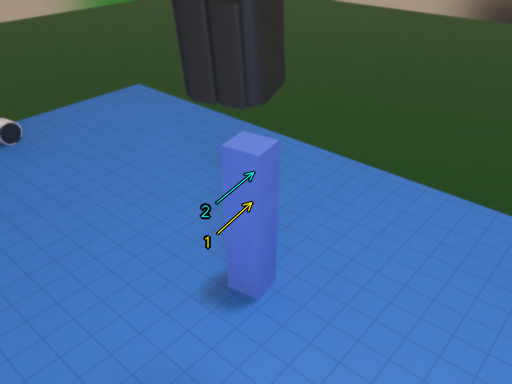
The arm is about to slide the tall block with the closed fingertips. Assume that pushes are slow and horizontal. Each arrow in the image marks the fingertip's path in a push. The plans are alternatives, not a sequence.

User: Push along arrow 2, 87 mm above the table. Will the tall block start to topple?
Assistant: Yes.

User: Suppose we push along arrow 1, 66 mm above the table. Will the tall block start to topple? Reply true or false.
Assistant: true
